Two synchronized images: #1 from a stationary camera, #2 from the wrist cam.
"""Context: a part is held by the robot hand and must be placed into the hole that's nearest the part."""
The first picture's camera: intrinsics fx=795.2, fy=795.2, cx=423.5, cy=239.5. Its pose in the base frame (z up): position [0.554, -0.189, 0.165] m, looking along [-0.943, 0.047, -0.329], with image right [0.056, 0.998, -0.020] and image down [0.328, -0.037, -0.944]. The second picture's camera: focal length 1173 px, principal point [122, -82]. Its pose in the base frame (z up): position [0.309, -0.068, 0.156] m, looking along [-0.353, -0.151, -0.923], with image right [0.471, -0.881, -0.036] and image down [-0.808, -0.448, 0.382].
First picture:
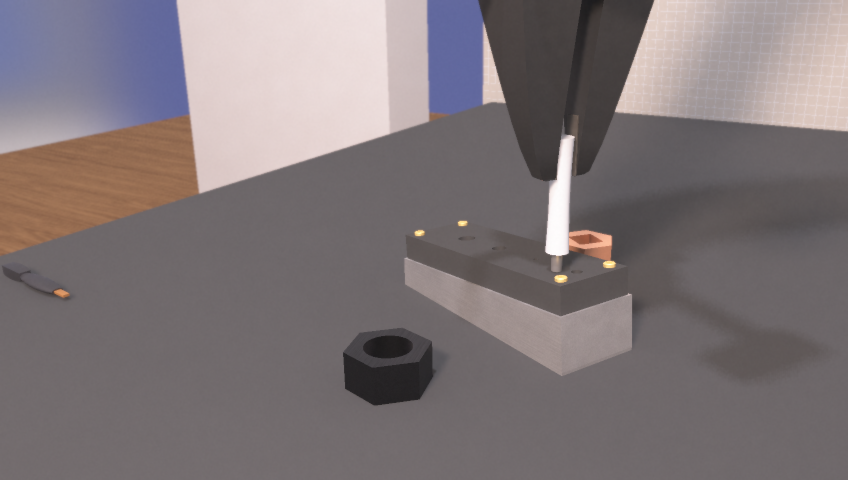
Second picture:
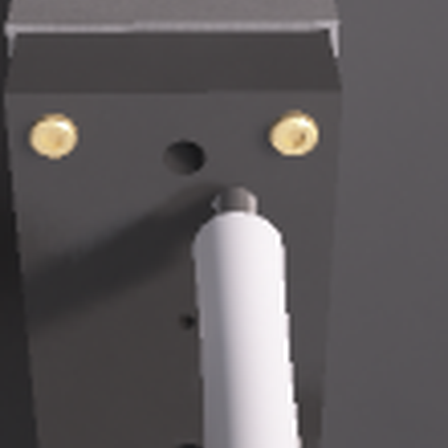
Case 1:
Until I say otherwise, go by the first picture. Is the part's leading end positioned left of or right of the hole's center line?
left
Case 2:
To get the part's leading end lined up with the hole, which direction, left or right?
right
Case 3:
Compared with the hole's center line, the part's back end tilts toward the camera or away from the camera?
toward
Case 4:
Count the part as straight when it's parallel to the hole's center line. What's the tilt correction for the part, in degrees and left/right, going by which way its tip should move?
4° right
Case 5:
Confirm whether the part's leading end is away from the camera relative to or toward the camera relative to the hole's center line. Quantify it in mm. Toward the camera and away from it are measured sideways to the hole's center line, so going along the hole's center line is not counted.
1 mm away
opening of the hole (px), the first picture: [576, 271]
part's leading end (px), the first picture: [556, 270]
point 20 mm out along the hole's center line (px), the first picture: [575, 226]
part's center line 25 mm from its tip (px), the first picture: [558, 214]
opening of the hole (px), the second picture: [184, 158]
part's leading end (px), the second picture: [234, 202]
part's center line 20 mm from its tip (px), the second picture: [242, 318]
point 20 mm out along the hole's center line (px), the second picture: [186, 282]
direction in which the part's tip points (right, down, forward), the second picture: [0.05, -0.39, 0.92]
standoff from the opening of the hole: 1 mm
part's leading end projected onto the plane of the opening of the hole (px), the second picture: [234, 198]
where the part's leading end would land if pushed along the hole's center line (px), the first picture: [556, 271]
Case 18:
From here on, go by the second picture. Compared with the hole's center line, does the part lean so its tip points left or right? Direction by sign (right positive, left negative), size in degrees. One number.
0
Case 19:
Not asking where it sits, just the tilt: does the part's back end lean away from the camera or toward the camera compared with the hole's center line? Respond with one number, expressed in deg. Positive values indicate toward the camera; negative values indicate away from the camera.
5
